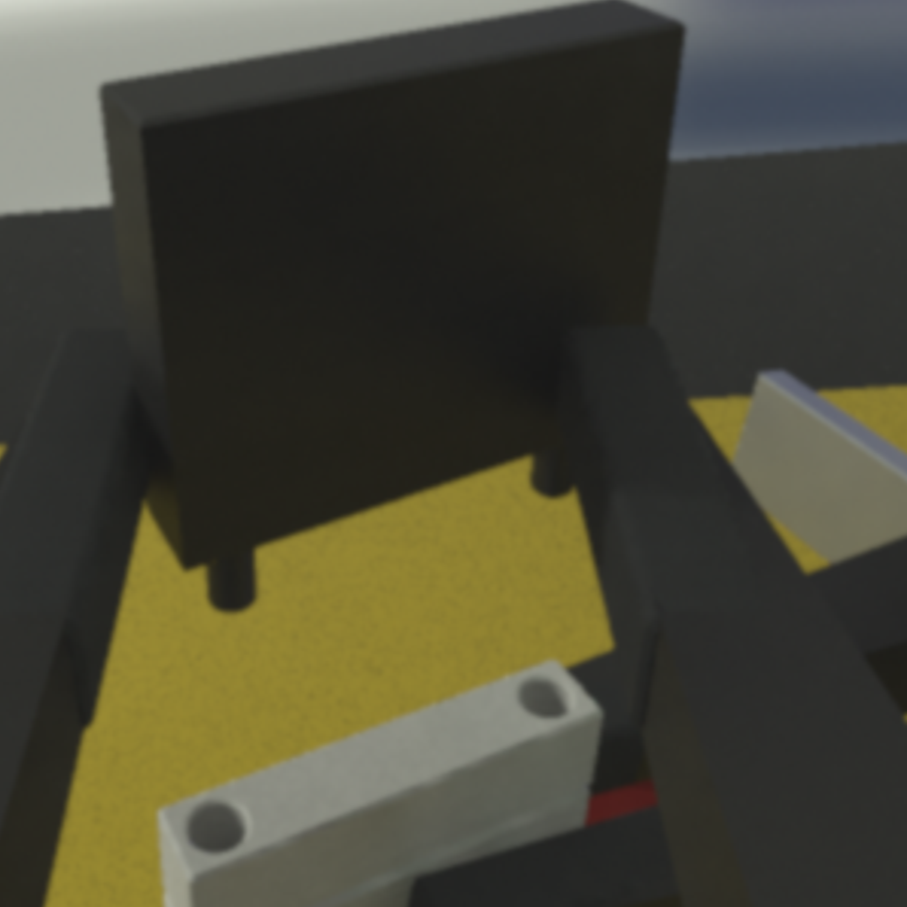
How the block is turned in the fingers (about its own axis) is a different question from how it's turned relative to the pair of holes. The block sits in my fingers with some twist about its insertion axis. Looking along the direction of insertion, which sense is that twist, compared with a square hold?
Counterclockwise
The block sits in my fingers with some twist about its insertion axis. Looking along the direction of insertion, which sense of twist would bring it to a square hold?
Clockwise
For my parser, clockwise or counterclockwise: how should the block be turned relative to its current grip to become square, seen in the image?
clockwise
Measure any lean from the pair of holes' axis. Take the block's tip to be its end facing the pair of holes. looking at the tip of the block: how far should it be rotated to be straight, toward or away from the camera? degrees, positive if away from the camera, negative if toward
-2°
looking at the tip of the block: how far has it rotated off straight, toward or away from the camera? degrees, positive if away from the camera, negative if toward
+2°
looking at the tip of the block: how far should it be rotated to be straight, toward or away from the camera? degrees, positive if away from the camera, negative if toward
-2°
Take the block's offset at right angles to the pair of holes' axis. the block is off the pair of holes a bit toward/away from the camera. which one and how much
away, 11.7 mm
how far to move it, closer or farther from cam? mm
closer, 11.7 mm
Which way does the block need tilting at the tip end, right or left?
Left
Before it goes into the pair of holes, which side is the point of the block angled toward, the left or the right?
It's angled toward the right.
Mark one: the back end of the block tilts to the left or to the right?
left
